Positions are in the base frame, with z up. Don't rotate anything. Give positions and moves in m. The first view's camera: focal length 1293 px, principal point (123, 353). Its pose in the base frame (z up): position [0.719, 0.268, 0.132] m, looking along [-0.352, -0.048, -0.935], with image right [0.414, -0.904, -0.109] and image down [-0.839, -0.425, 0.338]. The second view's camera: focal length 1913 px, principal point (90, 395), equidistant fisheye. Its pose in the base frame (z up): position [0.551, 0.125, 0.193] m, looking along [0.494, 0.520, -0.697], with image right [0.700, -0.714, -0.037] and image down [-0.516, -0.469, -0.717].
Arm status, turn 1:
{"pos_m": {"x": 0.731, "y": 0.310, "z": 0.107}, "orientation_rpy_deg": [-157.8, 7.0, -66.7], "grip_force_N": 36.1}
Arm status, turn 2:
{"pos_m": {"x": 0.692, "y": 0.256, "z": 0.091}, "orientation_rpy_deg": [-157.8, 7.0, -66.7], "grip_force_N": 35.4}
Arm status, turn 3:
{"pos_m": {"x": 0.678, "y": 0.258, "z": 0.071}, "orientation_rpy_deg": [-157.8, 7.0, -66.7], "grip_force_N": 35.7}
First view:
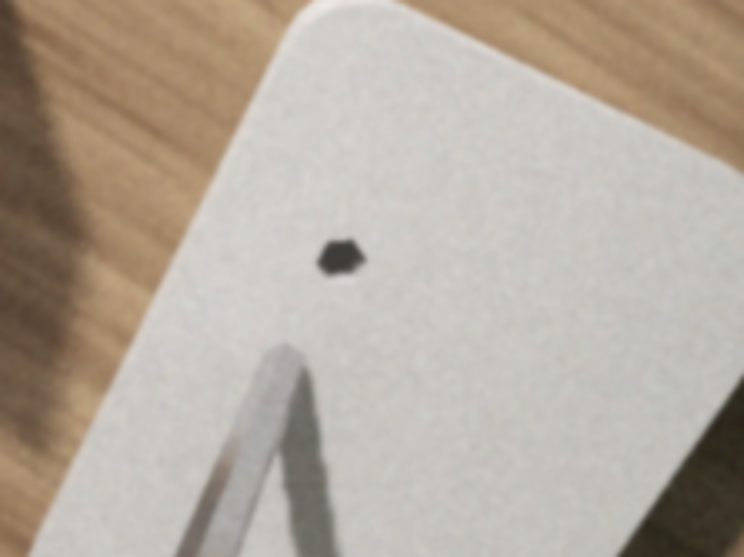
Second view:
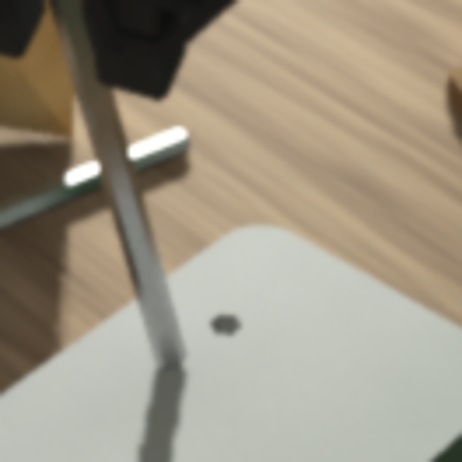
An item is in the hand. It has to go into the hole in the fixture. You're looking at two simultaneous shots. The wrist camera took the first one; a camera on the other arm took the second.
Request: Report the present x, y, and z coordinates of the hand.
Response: {"x": 0.678, "y": 0.258, "z": 0.071}

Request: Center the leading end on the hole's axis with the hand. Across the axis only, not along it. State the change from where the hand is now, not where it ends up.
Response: {"x": 0.010, "y": 0.000, "z": 0.000}

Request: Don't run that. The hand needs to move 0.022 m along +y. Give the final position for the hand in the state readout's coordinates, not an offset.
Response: {"x": 0.678, "y": 0.280, "z": 0.071}
